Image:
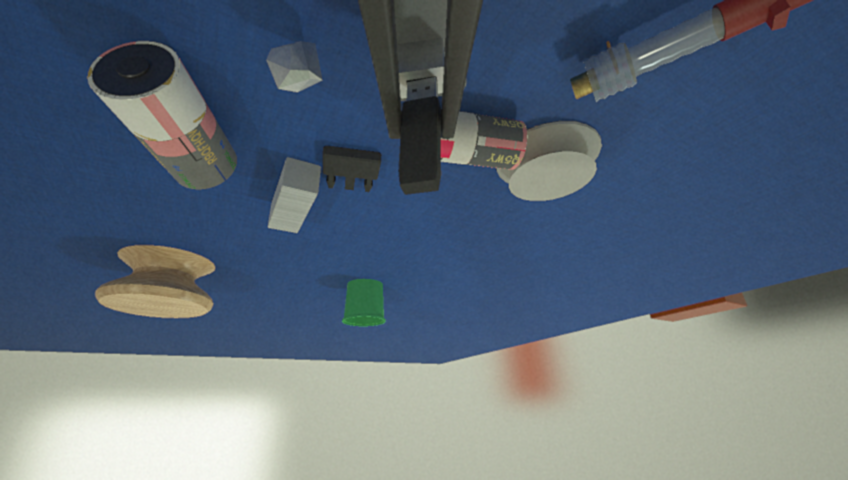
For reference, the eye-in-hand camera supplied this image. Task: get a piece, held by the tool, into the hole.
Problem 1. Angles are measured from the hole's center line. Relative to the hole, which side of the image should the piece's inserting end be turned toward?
Left
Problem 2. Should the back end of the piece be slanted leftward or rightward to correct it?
It should be slanted rightward.
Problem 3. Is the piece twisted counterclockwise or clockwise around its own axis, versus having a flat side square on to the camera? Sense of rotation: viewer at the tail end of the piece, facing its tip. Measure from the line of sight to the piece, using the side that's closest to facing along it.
counterclockwise
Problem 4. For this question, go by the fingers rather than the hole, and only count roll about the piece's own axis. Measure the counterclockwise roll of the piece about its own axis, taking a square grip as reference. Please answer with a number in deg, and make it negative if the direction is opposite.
+14
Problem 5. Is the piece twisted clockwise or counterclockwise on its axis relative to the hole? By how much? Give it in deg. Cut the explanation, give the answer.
counterclockwise, 6°
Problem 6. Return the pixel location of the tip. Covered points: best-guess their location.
[422, 83]
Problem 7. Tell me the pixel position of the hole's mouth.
[422, 83]
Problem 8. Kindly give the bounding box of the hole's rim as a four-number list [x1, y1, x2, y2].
[405, 75, 438, 90]
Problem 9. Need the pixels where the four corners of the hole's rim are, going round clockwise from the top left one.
[405, 80], [436, 75], [438, 86], [407, 90]
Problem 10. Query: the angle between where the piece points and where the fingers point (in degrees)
89°
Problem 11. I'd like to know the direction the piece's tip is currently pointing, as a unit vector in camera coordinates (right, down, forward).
[0.02, -0.90, 0.44]
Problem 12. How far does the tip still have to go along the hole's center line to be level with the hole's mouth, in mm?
0.5 mm
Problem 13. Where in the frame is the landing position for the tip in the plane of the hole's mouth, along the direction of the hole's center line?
[422, 82]
